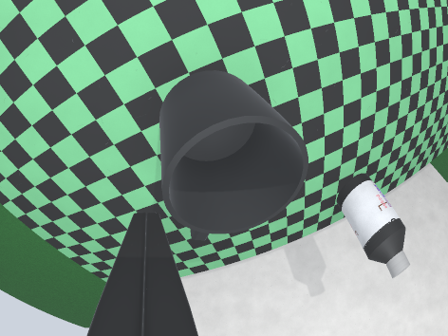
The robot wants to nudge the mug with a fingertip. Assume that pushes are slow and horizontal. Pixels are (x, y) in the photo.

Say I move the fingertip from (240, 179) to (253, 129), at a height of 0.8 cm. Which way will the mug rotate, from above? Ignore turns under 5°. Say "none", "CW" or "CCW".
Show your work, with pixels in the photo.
In the photo, it goes mostly up.
The center of mass is at (218, 148). Projected to the push's height, it's at (210, 131).
The push's line passes right of the center of mass.
Pushing up, right of the center of mass, turns it counterclockwise.
Answer: CCW
